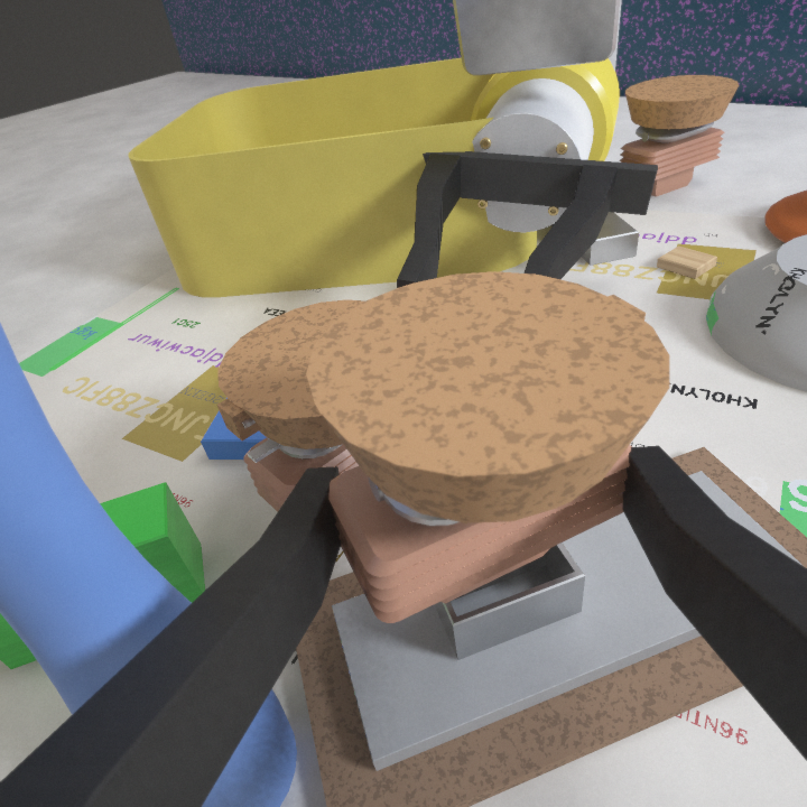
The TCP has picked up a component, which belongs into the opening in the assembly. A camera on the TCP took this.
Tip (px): (482, 561)
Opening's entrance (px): (504, 571)
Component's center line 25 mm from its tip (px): (481, 484)
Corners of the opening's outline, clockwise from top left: (436, 570), (546, 530), (575, 571), (457, 616)
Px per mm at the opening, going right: 4.3
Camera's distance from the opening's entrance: 14.5 cm
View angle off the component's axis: 36 degrees
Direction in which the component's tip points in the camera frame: [0.09, 0.78, 0.62]
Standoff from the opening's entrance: 7.9 mm
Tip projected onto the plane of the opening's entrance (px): (483, 581)
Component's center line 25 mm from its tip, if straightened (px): (476, 485)

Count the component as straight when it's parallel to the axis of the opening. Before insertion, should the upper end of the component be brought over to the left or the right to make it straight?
left

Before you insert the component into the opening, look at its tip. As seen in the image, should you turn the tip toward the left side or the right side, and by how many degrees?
The right side, 2 degrees

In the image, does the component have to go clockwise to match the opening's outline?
Yes.

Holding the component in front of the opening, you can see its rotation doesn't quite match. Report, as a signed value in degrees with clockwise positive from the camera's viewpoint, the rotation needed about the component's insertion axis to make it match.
+7 degrees

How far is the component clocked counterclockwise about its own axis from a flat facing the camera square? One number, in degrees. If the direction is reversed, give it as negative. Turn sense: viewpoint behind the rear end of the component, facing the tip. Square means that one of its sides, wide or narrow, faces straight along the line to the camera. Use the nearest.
31

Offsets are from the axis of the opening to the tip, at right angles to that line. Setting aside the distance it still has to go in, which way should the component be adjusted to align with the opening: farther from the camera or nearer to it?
Farther

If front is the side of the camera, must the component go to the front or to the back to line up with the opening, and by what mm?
To the back, 2.7 mm.

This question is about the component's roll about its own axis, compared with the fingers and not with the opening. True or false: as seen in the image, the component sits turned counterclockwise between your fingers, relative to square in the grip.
True
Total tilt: 3 degrees
